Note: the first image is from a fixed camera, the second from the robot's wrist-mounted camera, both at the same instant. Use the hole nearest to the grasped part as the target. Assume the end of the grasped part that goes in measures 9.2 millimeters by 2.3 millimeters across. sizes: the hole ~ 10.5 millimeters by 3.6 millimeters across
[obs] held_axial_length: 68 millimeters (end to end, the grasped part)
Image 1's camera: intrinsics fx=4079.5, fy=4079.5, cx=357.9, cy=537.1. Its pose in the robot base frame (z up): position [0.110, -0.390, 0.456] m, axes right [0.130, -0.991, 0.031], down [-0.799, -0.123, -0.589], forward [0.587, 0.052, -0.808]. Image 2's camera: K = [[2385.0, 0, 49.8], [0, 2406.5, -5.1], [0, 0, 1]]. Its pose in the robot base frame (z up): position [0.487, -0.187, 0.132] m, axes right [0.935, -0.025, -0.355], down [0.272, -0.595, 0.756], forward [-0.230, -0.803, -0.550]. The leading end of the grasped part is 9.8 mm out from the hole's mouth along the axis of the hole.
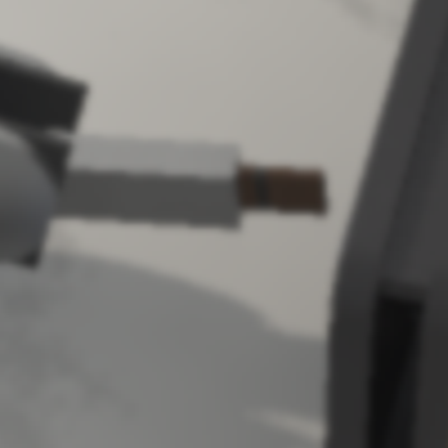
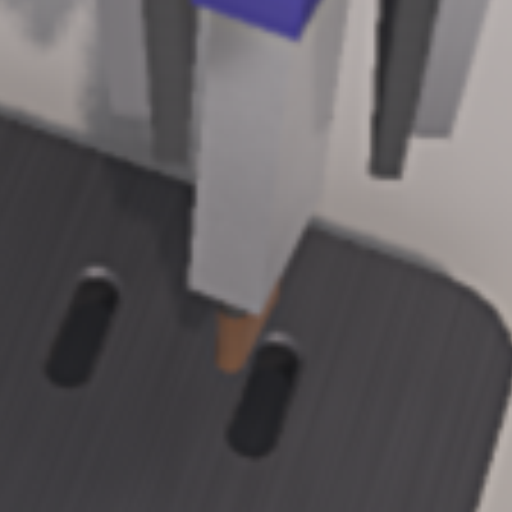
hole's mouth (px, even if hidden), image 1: (402, 190)
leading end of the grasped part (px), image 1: (325, 193)
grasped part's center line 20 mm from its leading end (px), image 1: (178, 183)
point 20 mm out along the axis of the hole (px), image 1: (256, 163)
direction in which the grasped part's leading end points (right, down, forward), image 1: [0.99, 0.07, -0.12]
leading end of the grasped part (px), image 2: (246, 326)
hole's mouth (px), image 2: (264, 394)
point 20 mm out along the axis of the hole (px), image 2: (300, 277)
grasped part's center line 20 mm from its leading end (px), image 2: (264, 171)
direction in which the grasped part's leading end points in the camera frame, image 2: [0.00, 0.66, 0.76]
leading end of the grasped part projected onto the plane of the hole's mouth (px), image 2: (231, 382)
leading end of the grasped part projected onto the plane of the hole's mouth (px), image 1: (397, 206)

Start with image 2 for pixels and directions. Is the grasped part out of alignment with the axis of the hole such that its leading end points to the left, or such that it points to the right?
right

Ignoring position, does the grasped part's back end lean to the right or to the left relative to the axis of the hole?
left

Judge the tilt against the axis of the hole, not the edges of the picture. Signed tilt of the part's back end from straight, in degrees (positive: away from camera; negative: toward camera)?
+5°

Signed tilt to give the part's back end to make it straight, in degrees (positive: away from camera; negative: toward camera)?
-5°

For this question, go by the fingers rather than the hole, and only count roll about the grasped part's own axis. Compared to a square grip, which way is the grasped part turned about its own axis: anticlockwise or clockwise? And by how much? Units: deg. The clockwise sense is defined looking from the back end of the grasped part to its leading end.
clockwise, 20°

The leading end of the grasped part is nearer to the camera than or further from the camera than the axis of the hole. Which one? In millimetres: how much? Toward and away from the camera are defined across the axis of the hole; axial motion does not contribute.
0 mm

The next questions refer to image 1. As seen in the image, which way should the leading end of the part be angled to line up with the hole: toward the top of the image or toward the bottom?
bottom

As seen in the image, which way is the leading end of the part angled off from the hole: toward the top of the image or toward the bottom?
top

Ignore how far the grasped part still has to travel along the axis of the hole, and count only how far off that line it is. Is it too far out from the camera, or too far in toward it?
Too far in toward the camera, 2 mm.
